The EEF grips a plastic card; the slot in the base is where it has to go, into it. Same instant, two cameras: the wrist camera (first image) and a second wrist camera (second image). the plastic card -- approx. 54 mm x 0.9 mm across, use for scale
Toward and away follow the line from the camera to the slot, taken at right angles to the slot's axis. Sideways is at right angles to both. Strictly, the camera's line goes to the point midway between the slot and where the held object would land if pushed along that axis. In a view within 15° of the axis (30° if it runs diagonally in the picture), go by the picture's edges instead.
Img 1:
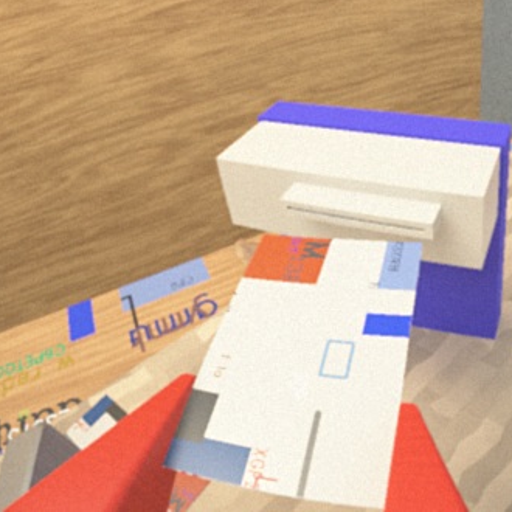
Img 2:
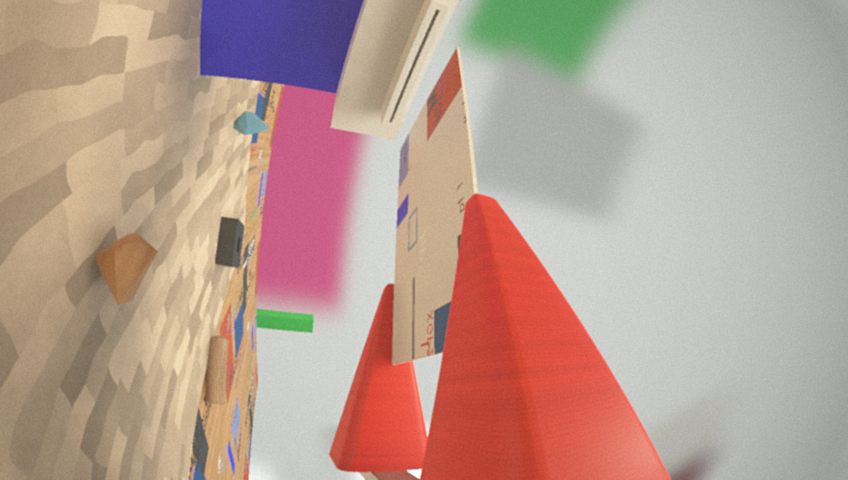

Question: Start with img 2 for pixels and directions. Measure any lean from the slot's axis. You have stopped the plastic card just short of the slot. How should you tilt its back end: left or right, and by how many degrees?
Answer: Right, 8°
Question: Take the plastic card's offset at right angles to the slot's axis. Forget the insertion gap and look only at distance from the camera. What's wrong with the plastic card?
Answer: Too far from the camera.
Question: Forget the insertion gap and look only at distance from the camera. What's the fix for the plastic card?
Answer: Move it toward the camera.
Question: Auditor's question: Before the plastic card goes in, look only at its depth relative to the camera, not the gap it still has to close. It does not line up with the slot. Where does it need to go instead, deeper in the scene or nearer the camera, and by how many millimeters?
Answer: Nearer the camera, 6.0 mm
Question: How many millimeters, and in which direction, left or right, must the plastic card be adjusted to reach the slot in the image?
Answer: 2.5 mm, left
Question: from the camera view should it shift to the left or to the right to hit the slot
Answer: to the left
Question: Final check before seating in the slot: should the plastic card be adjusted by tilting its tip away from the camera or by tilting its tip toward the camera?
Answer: It should be adjusted by tilting its tip 8° away from the camera.
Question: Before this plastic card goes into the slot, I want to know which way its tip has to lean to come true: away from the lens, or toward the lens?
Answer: Away from the lens
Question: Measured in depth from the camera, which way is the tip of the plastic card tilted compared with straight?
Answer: Toward the camera
